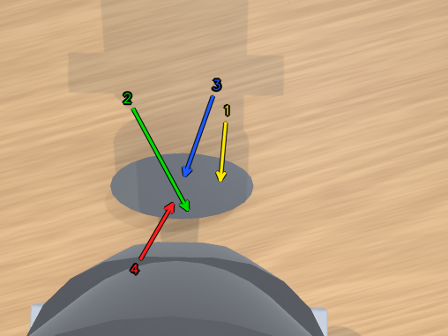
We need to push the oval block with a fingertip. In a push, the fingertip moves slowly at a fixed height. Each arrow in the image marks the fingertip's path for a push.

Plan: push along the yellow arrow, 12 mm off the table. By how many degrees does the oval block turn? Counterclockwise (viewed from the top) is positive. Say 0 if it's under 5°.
-24
